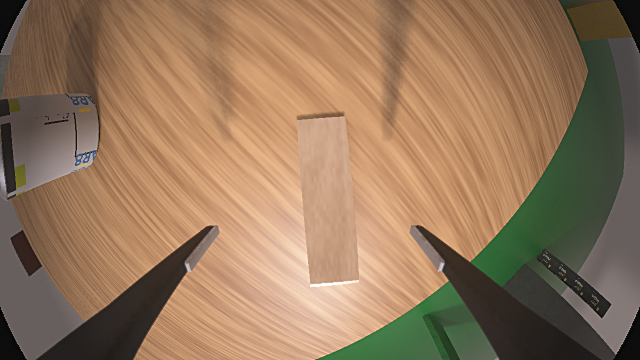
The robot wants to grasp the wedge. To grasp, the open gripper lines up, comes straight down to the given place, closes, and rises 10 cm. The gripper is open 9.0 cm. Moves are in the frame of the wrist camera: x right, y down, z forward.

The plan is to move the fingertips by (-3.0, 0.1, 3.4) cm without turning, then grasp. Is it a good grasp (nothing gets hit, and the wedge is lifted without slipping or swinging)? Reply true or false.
false

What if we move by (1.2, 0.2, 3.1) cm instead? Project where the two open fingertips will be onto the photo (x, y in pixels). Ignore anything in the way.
(260, 222) and (407, 220)

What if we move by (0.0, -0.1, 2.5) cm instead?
(238, 217) and (392, 217)

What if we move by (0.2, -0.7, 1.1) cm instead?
(231, 211) and (405, 211)
